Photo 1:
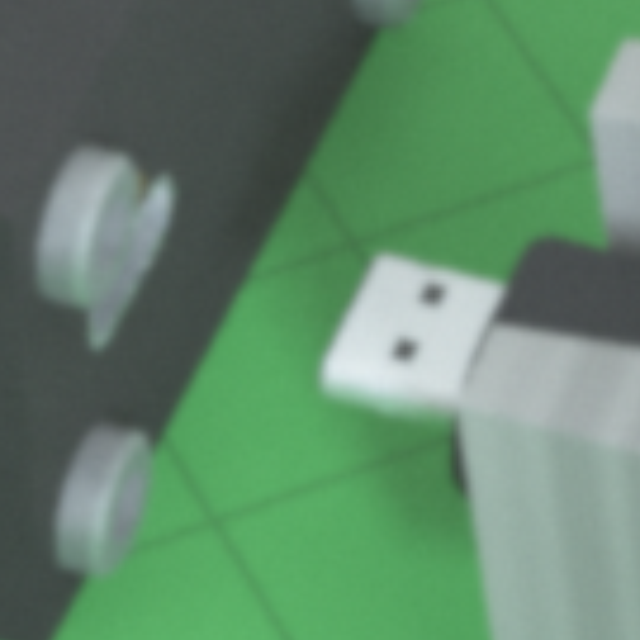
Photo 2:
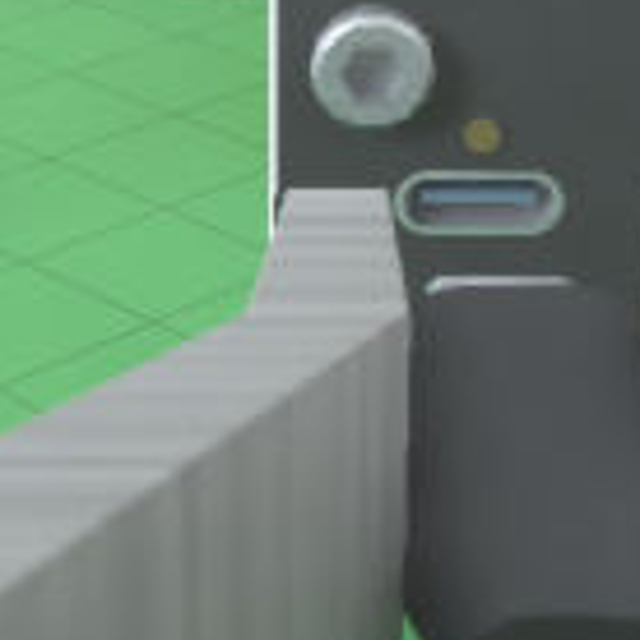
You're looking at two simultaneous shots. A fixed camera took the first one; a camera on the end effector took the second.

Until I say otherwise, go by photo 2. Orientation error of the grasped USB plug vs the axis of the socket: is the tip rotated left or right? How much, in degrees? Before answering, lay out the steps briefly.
Tip at (501, 293)
30 mm back along its center line: (558, 595)
If it were straight, that would be at (551, 592)
The difference has a component of 6.6 px right
At about 23.17 px/mm, that's 6.6 / 23.17 = 0.3 mm
Its rear end leans asin(0.3 / 30) = 1° that way, so its tip points left
Answer: Left, 1°

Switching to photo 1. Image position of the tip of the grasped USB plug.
(349, 323)

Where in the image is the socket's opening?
(130, 260)

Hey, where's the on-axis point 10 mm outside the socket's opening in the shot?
(337, 316)

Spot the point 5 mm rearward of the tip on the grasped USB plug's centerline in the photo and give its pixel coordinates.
(453, 350)

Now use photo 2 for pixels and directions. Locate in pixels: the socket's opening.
(478, 202)

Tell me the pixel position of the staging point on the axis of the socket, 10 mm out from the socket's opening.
(490, 275)

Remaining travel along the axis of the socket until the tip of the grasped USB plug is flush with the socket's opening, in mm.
10.3 mm

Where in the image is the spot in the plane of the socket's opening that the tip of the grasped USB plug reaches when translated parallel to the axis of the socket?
(488, 217)

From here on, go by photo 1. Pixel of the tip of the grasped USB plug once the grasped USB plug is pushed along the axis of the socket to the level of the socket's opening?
(136, 265)

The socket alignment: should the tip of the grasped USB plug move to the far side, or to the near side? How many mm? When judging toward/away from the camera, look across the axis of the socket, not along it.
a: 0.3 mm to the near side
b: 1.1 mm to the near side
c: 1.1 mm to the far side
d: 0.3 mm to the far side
b

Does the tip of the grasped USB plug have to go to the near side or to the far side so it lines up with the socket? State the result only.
Near side
